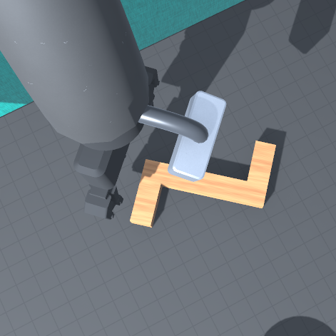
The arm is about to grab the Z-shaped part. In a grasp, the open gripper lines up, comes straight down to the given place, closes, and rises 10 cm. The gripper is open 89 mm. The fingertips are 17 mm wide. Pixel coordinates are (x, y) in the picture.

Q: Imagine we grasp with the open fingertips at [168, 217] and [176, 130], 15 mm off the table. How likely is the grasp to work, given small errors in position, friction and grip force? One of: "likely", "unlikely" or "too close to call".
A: too close to call
